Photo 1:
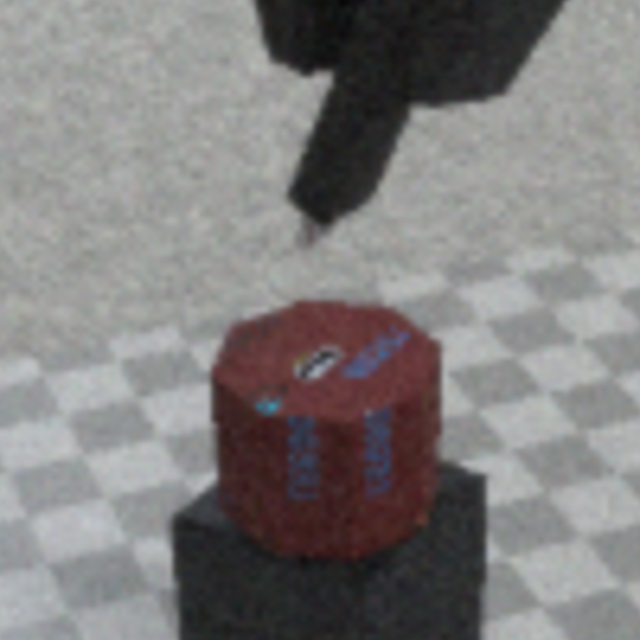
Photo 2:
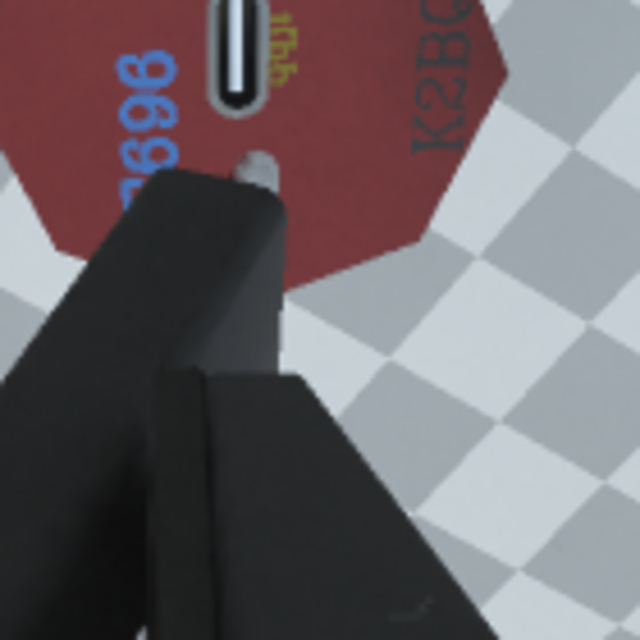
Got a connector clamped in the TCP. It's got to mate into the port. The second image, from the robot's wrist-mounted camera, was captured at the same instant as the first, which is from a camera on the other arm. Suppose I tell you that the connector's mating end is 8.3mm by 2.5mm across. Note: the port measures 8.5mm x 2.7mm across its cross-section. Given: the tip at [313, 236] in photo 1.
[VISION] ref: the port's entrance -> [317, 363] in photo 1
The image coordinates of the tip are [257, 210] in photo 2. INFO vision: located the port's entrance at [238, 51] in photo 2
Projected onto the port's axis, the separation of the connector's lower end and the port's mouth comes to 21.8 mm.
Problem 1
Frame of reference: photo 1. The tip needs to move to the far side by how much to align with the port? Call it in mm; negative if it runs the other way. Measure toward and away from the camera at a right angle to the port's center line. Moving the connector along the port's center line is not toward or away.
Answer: 0.0
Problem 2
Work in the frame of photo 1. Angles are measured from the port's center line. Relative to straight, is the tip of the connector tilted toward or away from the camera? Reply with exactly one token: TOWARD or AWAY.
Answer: AWAY
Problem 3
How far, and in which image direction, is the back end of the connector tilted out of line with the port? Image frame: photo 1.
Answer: 20° to the right
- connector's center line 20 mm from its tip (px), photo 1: [359, 127]
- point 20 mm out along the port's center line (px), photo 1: [314, 247]
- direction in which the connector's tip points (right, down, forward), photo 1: [-0.34, 0.64, 0.69]
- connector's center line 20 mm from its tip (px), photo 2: [129, 417]
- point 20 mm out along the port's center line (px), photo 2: [256, 194]
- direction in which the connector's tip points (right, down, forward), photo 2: [0.38, -0.56, 0.74]
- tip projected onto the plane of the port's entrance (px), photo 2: [238, 51]
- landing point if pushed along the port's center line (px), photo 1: [318, 363]
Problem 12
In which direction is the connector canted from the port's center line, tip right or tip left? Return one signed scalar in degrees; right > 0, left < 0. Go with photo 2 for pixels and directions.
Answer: 22
